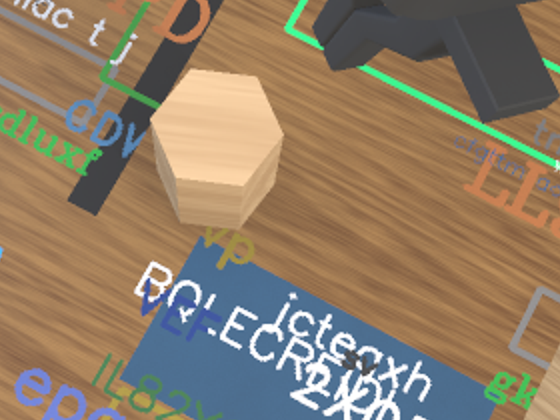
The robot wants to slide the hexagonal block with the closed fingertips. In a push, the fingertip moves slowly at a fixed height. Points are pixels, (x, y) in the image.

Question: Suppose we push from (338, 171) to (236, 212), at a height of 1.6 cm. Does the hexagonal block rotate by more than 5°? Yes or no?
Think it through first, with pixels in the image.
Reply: In the image, it goes mostly left.
The center of mass is at (216, 153). Projected to the push's height, it's at (216, 160).
The push's line passes below the center of mass.
Pushing left, below the center of mass, turns it clockwise.
Answer: Yes
